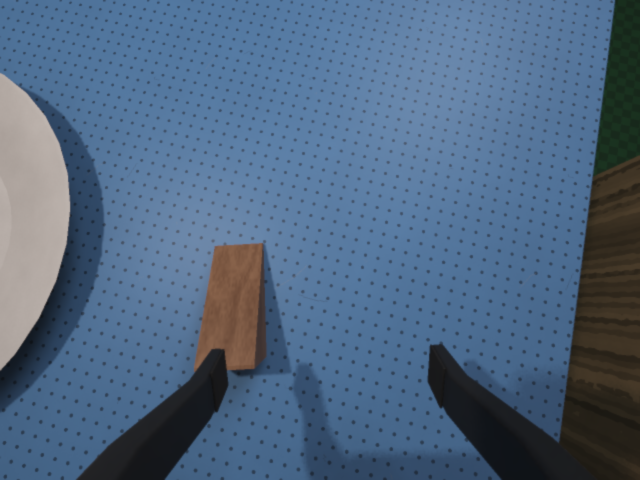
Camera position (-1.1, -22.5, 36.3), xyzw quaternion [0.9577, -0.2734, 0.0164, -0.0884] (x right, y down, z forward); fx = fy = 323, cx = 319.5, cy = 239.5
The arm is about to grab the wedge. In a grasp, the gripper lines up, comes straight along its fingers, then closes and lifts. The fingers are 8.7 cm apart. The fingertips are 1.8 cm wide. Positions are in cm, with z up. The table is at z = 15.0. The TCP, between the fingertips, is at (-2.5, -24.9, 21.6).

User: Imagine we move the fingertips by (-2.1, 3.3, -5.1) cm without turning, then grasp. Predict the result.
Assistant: It's held firmly, and lifts cleanly.
